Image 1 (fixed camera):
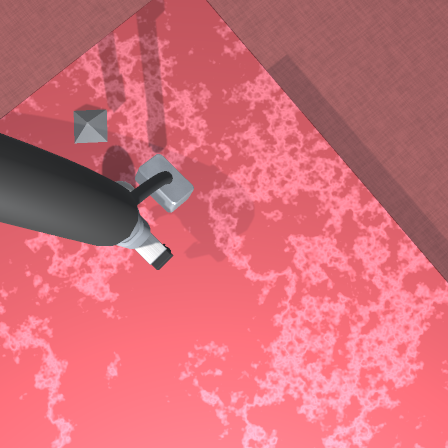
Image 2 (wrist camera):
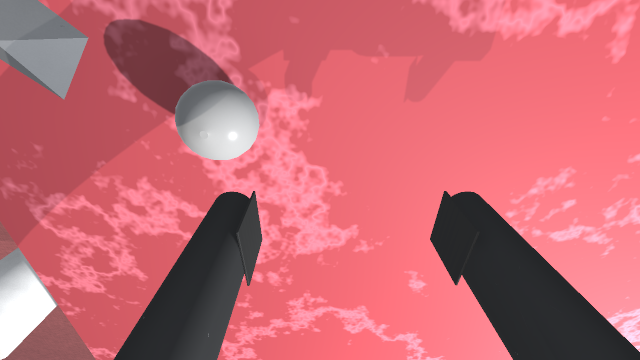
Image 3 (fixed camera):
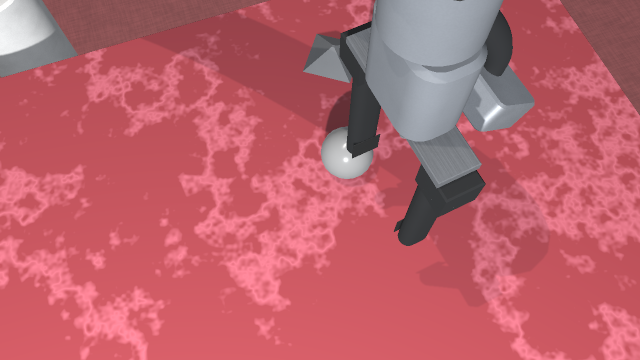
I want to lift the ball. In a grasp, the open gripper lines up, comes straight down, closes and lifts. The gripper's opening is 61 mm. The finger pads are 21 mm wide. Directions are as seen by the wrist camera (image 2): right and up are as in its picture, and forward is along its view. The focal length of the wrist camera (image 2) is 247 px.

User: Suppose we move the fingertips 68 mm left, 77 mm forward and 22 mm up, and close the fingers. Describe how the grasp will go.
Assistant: A finger catches its edge, and pushes it aside.
